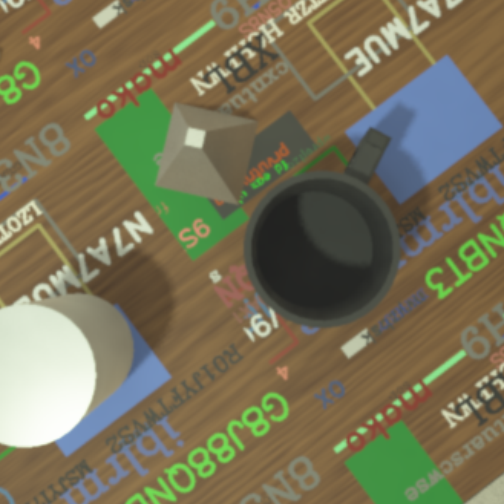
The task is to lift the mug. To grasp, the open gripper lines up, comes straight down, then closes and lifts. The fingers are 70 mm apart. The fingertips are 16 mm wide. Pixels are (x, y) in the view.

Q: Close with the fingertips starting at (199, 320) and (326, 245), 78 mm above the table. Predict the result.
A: It's held firmly, and lifts cleanly.
